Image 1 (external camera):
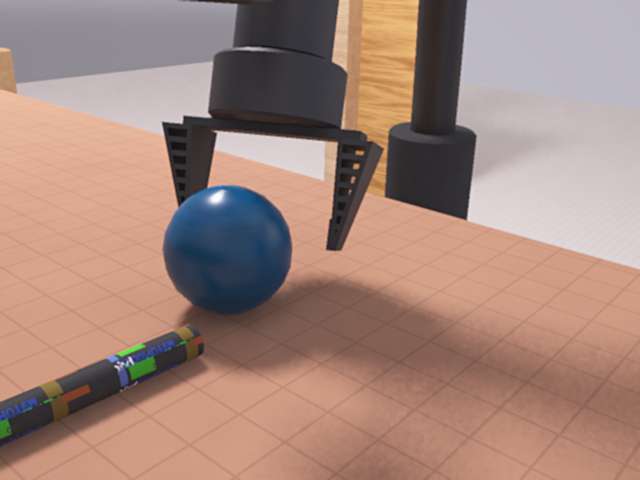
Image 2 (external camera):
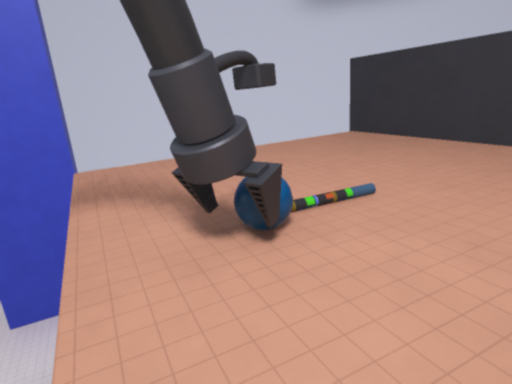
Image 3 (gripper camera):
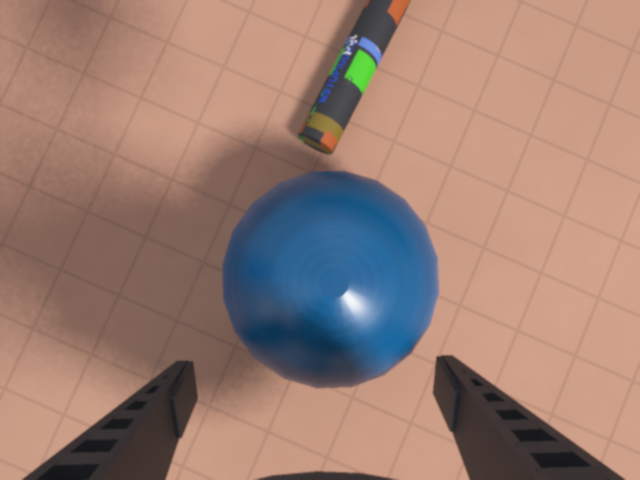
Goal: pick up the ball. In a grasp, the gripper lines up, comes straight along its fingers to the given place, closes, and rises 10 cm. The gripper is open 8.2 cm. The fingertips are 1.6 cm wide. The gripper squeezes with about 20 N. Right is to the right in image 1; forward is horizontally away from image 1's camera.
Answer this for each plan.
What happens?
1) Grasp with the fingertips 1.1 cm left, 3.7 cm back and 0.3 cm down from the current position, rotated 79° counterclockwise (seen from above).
It's held firmly, and lifts cleanly.
